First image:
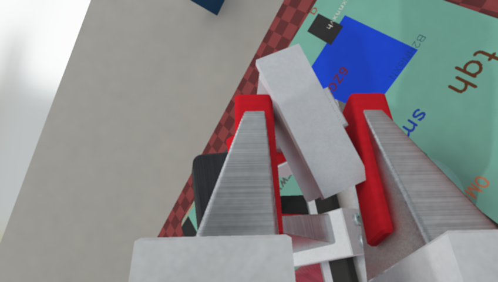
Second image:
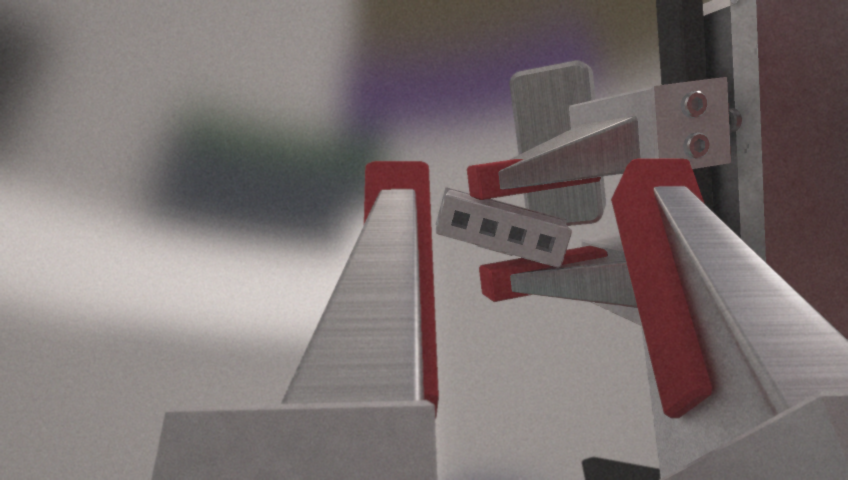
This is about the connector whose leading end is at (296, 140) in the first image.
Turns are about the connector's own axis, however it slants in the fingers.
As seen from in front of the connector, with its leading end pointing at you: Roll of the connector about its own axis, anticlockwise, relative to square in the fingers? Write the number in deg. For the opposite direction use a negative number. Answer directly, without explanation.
-22.6
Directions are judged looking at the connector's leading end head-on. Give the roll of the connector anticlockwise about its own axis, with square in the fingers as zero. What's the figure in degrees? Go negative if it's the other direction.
-22.6
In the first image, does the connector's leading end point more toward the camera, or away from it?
away
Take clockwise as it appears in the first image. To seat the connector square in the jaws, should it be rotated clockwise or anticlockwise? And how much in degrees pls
clockwise, 22.6 deg
